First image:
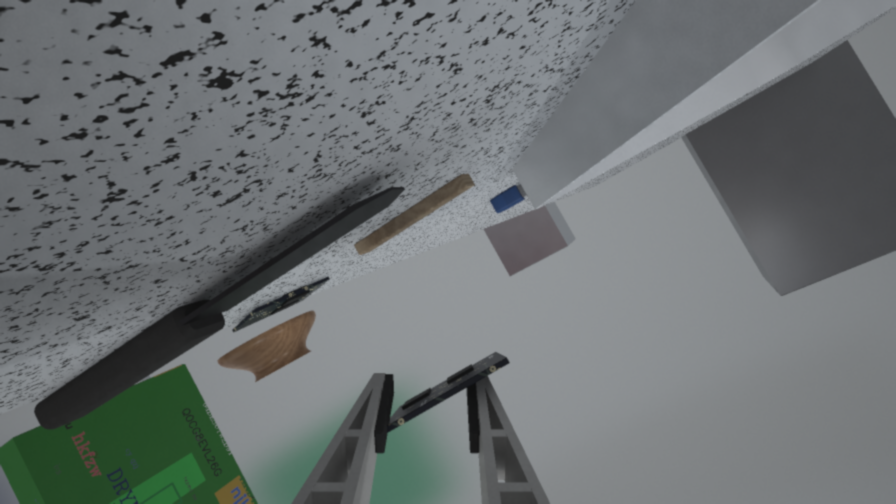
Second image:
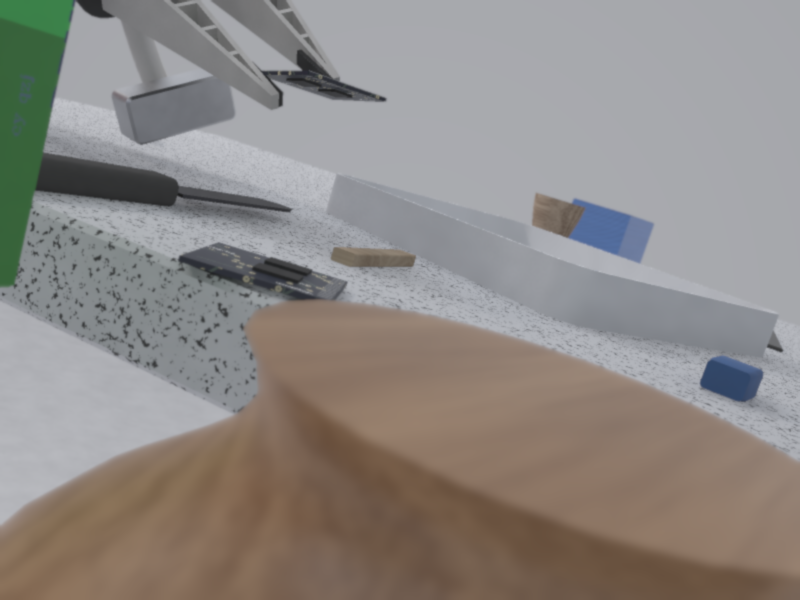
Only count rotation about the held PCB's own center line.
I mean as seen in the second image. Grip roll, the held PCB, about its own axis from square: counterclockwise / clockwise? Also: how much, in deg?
Clockwise, 29.1°
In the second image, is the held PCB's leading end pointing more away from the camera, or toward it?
Toward
